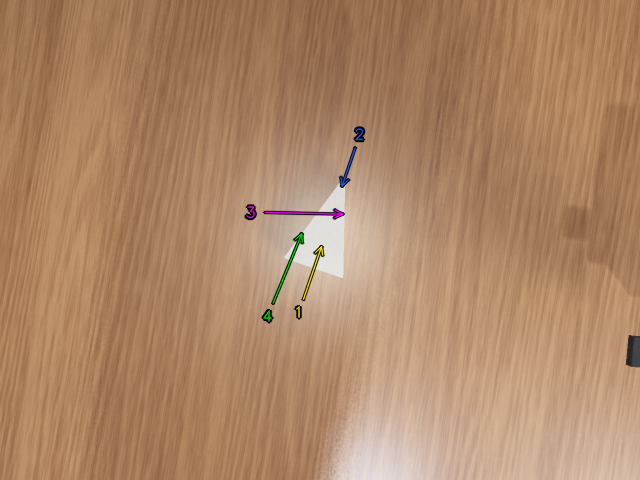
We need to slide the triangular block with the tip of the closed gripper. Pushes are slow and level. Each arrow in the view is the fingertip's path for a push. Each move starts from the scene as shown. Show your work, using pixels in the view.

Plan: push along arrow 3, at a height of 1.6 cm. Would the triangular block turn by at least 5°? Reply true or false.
Center of mass: [323, 237]
Path: [264, 212] to [342, 214]
Looking along the push, its line passes 1.5 cm left of the center of mass.
Pushing on the left turns it clockwise.
Answer: true

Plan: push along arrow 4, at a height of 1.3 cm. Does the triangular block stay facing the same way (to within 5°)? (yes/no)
Center of mass: [323, 237]
Path: [272, 303] to [301, 233]
Looking along the push, its line passes 1.4 cm left of the center of mass.
Pushing on the left turns it clockwise.
Answer: no
